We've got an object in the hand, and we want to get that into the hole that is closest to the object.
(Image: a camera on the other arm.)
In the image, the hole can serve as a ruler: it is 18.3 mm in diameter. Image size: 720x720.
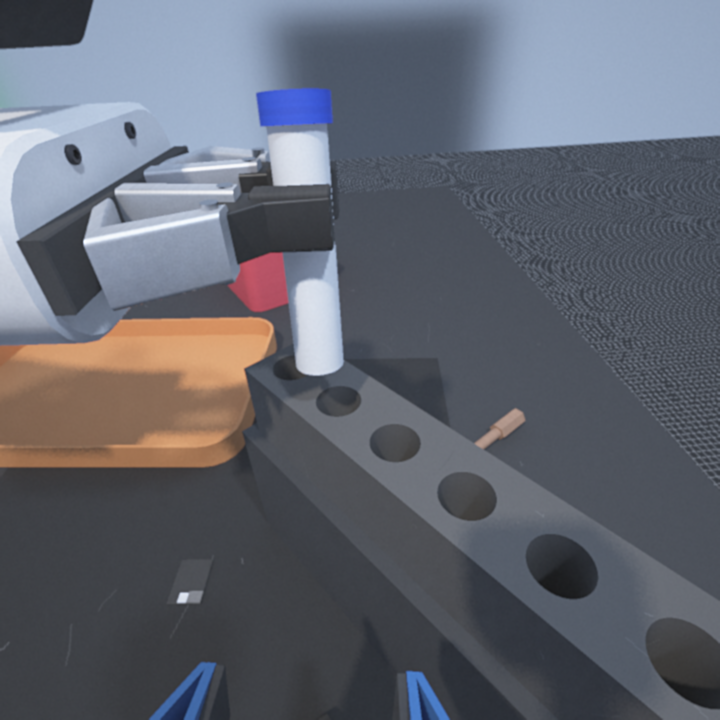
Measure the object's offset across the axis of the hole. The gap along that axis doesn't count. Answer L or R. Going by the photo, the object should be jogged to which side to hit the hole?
R

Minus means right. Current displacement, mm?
5.6 mm

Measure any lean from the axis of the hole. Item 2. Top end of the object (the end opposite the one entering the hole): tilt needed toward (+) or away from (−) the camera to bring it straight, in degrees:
9°

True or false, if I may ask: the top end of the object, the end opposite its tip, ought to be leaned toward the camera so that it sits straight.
True

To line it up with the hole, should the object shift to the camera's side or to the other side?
the other side
